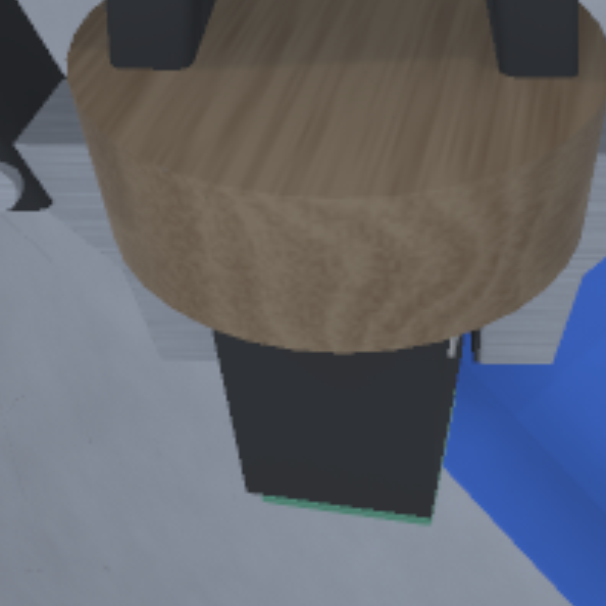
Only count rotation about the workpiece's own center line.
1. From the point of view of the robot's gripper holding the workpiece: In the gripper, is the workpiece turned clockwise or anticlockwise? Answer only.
Clockwise
